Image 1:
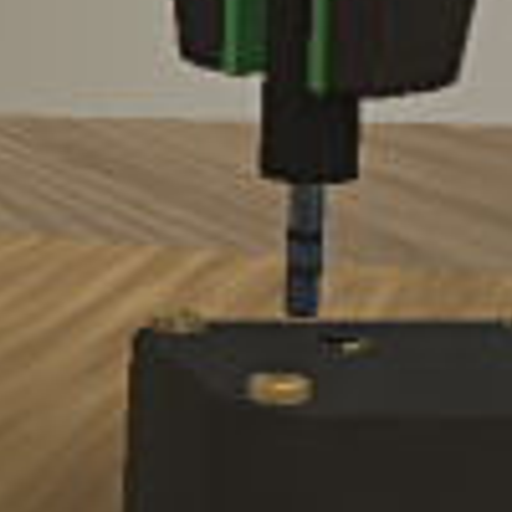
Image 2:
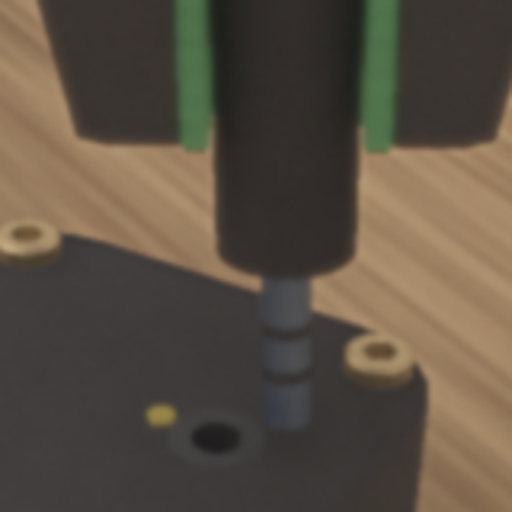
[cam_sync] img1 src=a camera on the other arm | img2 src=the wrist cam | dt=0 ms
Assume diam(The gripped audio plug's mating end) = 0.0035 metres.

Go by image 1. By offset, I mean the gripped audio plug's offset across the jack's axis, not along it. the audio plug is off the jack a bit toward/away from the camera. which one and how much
away, 3.5 mm

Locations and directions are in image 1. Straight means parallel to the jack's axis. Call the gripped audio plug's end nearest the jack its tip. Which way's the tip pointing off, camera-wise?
Away from the camera.

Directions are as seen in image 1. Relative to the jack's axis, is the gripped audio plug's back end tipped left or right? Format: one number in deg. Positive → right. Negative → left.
-1.1

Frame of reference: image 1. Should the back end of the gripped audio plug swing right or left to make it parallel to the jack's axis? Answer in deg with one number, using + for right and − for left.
1.1

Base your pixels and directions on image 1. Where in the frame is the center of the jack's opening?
(336, 340)

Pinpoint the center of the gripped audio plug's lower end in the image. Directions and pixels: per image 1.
(301, 315)

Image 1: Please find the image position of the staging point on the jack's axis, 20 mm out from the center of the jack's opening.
(351, 134)

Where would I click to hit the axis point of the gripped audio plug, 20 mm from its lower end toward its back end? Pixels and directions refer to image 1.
(311, 113)

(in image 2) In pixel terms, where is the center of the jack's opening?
(216, 438)

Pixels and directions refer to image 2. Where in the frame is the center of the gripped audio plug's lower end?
(286, 423)

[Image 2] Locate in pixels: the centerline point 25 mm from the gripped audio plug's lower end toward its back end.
(286, 88)

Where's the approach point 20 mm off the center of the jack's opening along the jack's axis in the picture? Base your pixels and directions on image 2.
(219, 191)

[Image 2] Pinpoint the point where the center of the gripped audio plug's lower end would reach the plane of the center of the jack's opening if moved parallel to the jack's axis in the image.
(285, 441)

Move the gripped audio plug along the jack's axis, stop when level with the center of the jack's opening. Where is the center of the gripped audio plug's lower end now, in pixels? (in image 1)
(300, 331)

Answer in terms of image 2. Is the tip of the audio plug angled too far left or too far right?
Too far right
